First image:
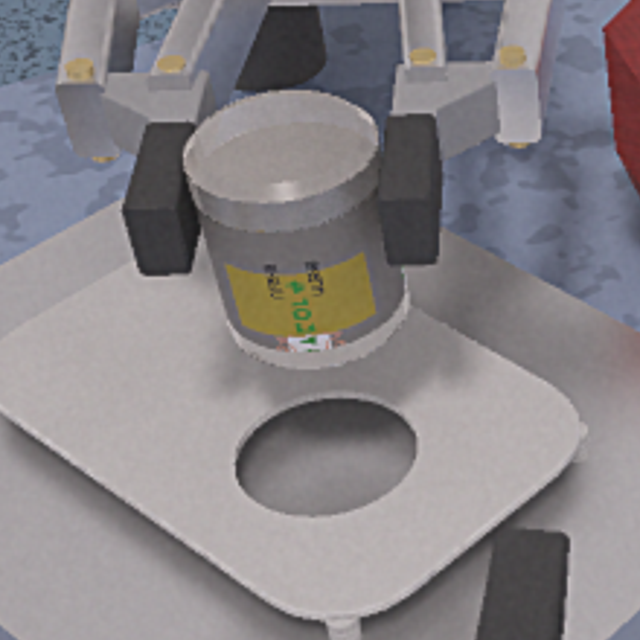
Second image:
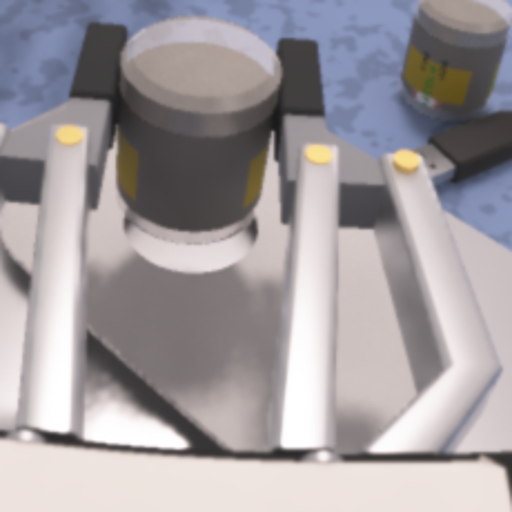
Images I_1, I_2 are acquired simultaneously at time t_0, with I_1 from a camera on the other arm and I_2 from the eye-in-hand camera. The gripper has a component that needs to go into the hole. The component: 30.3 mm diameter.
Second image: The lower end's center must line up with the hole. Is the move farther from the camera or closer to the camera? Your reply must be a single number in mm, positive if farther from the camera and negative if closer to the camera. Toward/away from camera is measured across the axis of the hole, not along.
+12.7
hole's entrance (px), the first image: (326, 451)
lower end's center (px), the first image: (322, 318)
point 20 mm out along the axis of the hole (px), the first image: (307, 365)
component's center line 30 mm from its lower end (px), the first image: (288, 173)
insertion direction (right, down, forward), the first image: [-0.02, 0.71, 0.70]
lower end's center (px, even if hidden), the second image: (187, 199)
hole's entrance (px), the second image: (190, 222)
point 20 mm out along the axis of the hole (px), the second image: (195, 158)
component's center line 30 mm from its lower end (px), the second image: (199, 85)
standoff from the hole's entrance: 19.5 mm
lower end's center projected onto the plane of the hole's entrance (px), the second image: (183, 261)
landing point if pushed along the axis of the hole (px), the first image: (339, 402)
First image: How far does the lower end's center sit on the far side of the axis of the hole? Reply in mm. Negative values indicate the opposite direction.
+12.1
